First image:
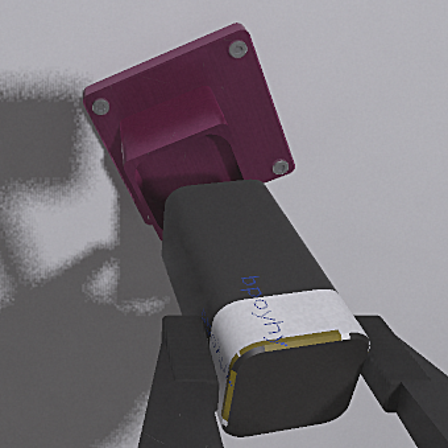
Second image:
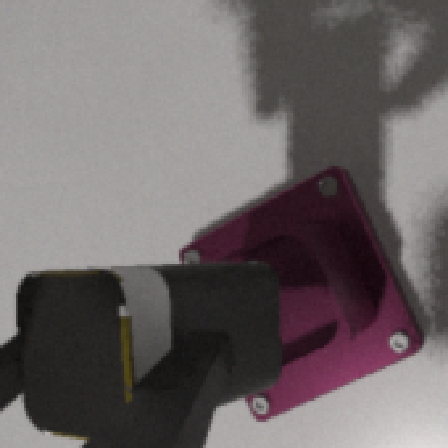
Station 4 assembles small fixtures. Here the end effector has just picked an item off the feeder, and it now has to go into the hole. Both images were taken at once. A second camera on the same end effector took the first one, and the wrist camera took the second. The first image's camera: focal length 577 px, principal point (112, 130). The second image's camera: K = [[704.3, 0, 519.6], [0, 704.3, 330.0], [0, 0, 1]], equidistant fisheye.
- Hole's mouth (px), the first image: (192, 186)
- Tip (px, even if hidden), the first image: (212, 222)
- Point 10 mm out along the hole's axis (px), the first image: (197, 204)
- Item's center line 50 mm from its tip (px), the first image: (289, 376)
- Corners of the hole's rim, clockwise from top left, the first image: (127, 165), (223, 127), (254, 205), (165, 239)
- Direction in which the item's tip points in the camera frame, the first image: [-0.17, -0.51, 0.84]
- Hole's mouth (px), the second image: (270, 306)
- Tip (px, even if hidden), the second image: (229, 324)
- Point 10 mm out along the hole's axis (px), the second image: (256, 311)
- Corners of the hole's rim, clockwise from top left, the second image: (200, 277), (295, 225), (346, 336), (249, 382)
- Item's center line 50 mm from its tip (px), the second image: (79, 354)
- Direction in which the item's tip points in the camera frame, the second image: [0.17, -0.11, 0.98]
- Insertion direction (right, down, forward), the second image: [0.03, -0.18, 0.98]
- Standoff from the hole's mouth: 21.3 mm
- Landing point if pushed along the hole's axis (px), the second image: (263, 311)
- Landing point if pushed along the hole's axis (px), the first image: (200, 182)
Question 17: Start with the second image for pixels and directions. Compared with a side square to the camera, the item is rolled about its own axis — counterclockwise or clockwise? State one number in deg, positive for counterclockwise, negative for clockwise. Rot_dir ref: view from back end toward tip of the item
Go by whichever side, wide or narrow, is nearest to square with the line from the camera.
-10.0
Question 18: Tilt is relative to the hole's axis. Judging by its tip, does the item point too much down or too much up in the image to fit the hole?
down
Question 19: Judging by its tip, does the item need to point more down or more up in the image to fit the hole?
up
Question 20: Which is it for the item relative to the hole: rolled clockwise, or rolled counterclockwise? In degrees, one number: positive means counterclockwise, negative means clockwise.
-24.1
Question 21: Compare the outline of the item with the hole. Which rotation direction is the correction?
Counterclockwise
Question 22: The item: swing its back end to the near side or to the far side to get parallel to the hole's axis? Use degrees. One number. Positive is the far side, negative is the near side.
-6.6
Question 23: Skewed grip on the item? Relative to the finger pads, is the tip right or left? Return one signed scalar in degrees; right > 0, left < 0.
+10.0
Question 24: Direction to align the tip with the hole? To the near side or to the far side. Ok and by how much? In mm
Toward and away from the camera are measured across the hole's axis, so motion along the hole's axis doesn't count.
Near side, 2.6 mm
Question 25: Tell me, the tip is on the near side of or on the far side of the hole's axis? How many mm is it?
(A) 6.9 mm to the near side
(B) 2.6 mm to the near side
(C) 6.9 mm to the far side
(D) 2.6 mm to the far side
D
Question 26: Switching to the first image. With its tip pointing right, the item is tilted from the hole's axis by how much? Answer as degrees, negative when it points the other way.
-6.8
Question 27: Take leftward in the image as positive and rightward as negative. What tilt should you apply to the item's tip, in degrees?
-6.8°
